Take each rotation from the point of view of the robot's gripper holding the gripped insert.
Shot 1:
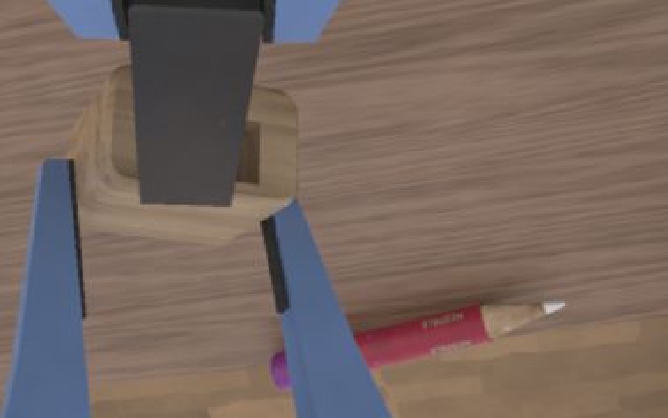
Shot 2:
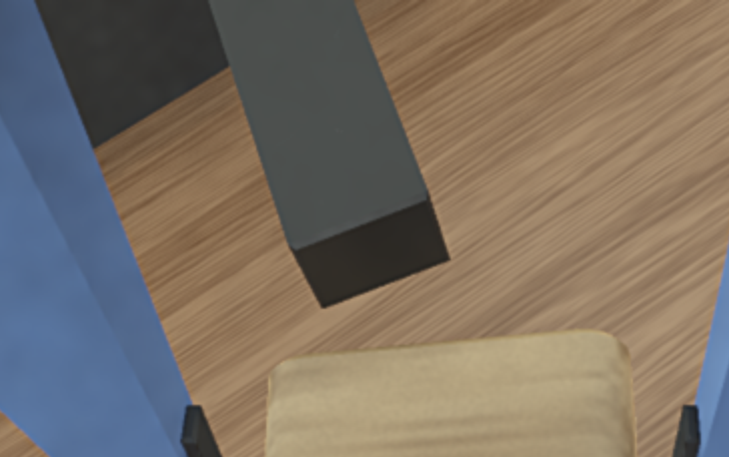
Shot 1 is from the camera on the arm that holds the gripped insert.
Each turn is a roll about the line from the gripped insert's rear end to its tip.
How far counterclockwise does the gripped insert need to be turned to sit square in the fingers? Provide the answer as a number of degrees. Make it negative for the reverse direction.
0
